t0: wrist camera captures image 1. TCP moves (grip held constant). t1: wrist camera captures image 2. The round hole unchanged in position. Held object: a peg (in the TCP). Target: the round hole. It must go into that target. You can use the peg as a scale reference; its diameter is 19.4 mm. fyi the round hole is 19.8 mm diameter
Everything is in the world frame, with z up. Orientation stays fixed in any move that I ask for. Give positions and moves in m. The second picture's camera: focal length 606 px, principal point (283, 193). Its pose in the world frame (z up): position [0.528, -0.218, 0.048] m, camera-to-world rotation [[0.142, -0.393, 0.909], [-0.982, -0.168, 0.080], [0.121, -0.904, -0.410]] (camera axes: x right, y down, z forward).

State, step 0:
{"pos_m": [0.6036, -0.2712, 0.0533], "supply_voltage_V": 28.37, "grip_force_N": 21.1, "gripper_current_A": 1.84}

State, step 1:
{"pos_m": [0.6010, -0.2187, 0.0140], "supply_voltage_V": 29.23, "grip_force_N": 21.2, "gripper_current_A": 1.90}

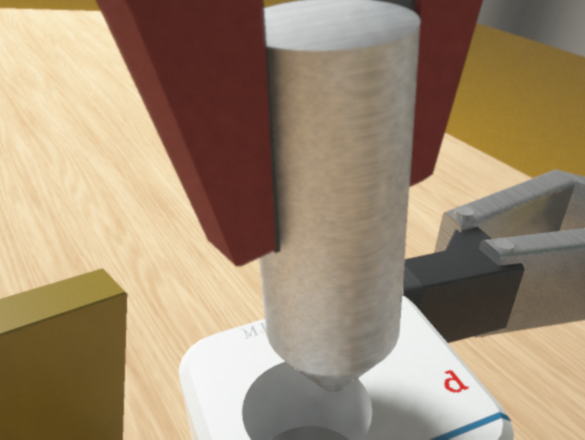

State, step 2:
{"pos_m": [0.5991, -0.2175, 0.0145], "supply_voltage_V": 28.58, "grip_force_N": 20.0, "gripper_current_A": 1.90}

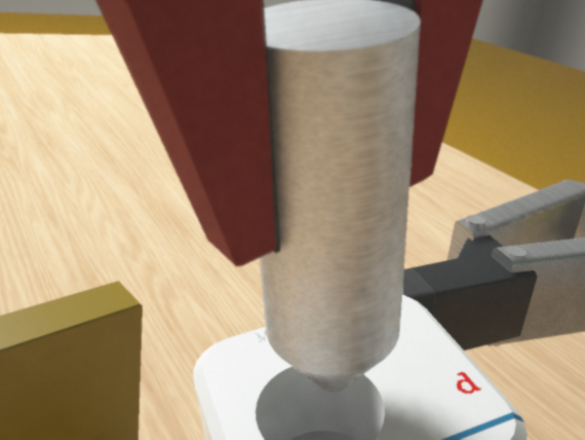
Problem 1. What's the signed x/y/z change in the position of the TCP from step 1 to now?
[-0.0019, 0.0012, 0.0005]
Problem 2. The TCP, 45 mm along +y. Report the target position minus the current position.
[0.0000, 0.0450, 0.0000]
